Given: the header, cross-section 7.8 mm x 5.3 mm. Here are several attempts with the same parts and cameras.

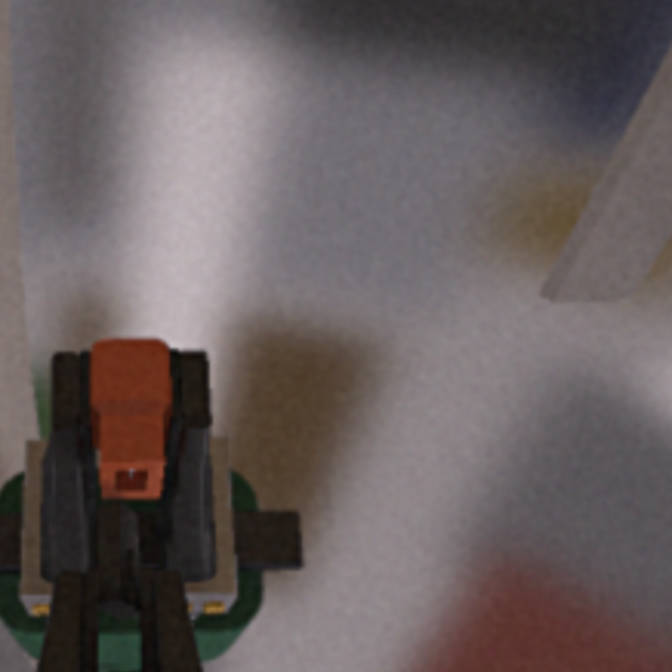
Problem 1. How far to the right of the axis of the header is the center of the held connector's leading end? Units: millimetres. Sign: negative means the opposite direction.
-2.5
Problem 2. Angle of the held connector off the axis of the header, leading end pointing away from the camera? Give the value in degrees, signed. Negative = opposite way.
2.9
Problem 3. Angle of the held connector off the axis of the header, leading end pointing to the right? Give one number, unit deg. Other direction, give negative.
0.1

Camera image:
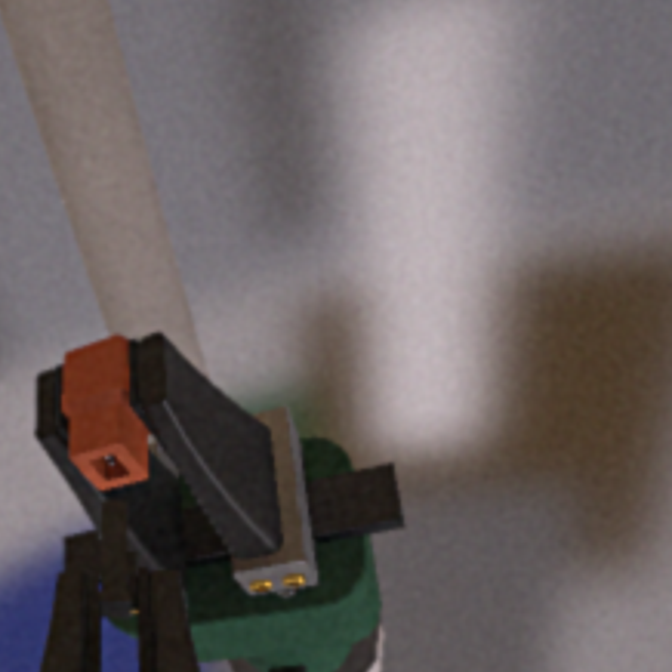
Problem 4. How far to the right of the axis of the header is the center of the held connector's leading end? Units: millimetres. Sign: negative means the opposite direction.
0.8
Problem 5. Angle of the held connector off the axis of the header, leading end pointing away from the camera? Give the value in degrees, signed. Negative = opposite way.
-1.2
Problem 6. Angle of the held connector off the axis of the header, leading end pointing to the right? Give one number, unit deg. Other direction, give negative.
0.0
